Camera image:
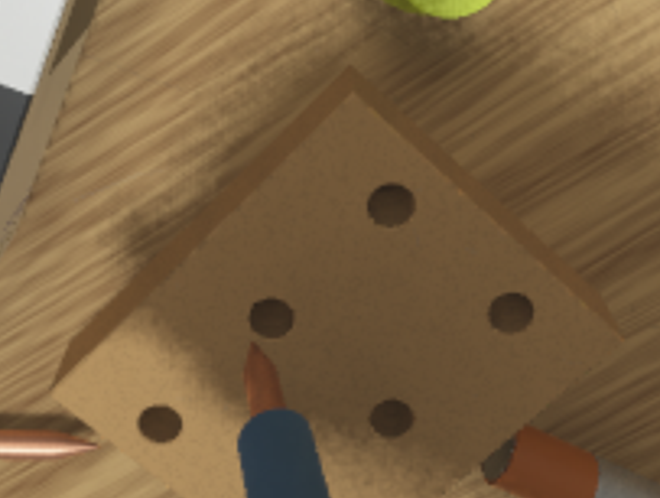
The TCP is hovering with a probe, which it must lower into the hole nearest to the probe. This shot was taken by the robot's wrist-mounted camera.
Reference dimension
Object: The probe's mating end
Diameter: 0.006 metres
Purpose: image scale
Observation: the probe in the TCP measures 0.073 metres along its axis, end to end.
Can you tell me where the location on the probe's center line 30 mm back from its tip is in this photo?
(278, 457)
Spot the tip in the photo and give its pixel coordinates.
(253, 343)
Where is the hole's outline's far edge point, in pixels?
(269, 339)
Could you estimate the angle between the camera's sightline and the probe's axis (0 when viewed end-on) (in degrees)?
35°
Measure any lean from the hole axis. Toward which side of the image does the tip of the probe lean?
Left
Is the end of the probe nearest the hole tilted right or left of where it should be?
left
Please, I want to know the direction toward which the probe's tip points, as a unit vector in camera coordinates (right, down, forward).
[-0.18, -0.33, 0.93]
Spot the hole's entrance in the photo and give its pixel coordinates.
(271, 319)
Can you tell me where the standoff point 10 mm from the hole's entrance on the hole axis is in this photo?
(269, 348)
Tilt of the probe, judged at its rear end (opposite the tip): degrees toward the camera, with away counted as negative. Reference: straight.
-2°
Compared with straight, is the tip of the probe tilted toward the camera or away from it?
The tip is tilted 2° toward the camera.
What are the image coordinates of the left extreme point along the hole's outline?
(248, 317)
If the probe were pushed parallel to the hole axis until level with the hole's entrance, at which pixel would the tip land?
(255, 318)
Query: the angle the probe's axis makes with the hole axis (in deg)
11°
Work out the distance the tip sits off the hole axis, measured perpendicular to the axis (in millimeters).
3.1 mm
